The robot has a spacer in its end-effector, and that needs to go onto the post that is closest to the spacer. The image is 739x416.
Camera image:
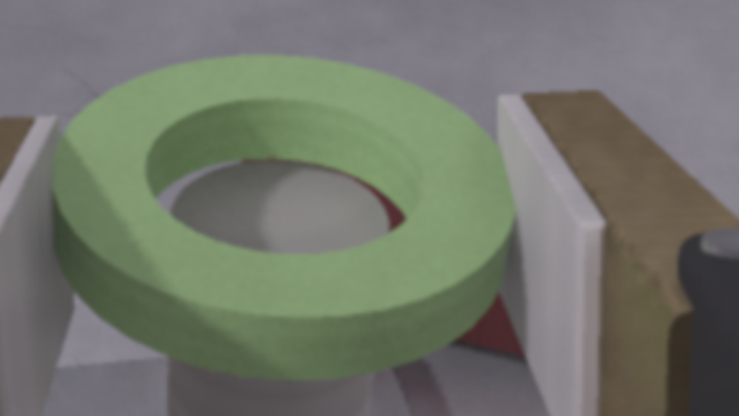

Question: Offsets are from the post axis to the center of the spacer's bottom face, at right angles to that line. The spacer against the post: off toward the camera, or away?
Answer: toward the camera
